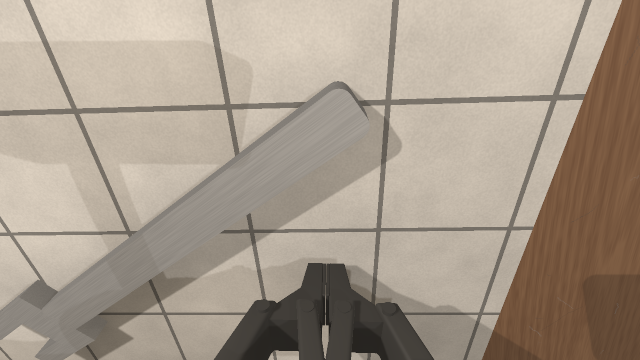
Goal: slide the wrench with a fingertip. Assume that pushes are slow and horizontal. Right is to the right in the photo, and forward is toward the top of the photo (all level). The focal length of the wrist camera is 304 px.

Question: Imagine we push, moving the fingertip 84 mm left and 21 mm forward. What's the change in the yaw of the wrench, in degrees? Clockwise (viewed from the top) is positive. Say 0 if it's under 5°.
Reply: -21
